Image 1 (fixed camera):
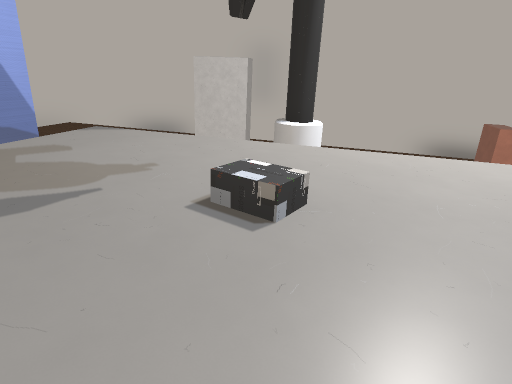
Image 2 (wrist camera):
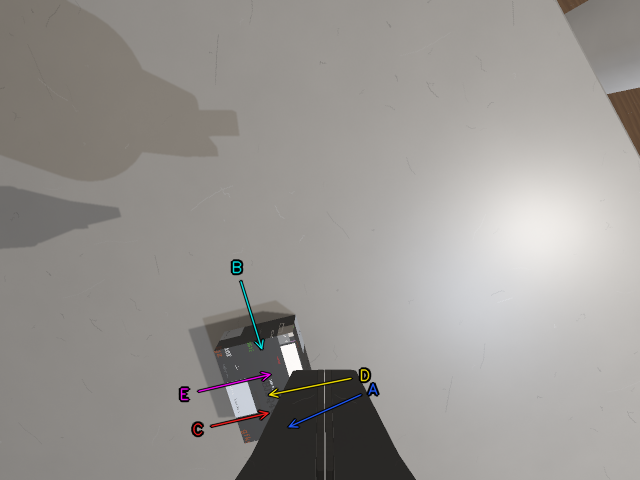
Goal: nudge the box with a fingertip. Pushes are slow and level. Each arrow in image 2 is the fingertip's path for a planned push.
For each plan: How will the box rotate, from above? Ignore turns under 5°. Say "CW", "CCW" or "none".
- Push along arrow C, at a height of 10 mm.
CCW
